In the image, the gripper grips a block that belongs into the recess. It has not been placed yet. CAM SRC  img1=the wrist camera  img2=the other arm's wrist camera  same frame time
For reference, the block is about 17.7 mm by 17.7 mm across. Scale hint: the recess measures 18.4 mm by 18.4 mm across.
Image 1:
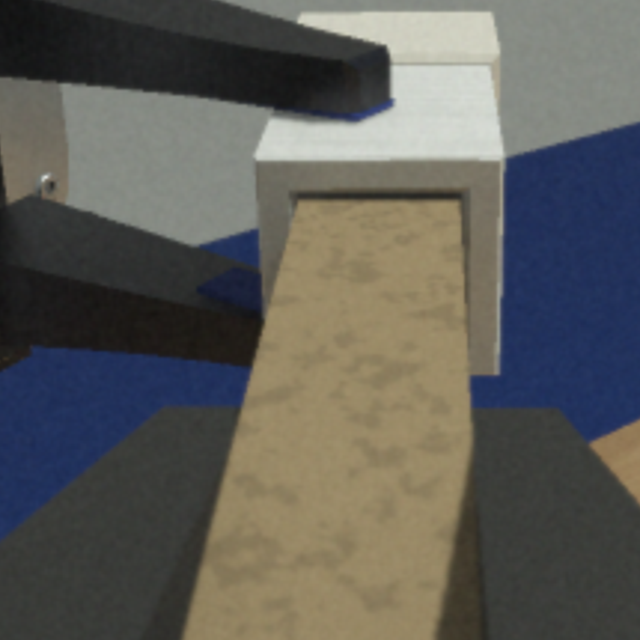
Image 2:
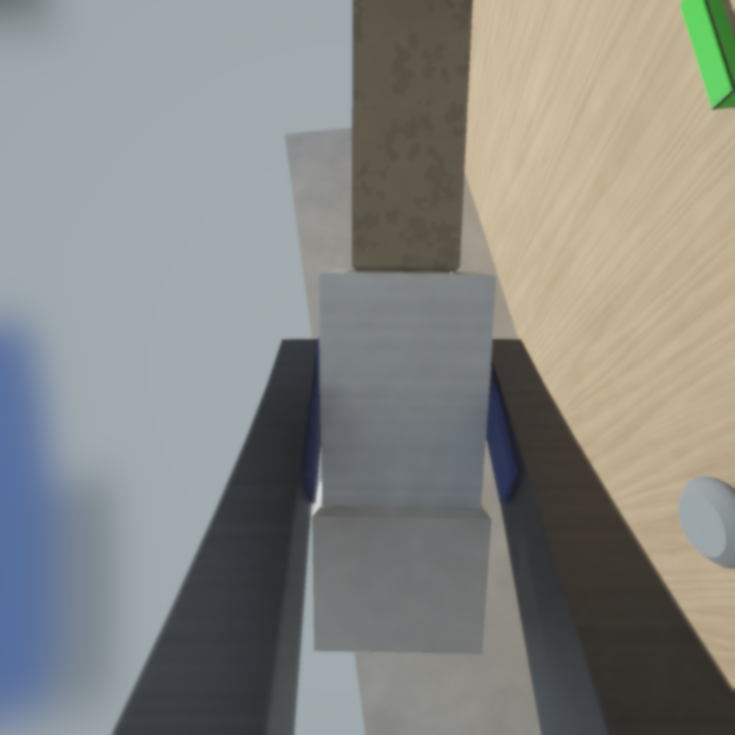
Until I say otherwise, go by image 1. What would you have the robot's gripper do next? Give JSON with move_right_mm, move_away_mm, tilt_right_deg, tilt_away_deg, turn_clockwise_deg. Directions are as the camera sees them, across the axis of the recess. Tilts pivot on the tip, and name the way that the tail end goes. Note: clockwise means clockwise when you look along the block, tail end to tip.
{"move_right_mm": 0.0, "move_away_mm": 0.0, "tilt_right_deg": 0, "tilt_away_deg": 0, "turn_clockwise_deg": 0}
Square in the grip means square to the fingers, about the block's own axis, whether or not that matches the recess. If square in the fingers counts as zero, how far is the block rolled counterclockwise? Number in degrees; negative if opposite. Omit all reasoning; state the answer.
0
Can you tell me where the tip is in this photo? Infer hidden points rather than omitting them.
x=380, y=271
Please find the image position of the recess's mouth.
x=380, y=271
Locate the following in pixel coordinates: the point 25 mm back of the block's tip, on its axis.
x=370, y=379
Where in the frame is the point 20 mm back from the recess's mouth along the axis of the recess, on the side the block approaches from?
x=372, y=354
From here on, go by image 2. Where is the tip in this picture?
x=402, y=270
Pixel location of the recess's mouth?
x=402, y=271
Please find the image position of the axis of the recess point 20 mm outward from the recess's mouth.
x=405, y=152
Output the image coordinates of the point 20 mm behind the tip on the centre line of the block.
x=405, y=152
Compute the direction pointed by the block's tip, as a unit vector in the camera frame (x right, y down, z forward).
[-0.01, 0.98, 0.22]
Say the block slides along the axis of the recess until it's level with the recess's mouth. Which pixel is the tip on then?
x=402, y=271
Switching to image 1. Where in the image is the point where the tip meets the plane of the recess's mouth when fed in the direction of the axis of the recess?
x=380, y=271
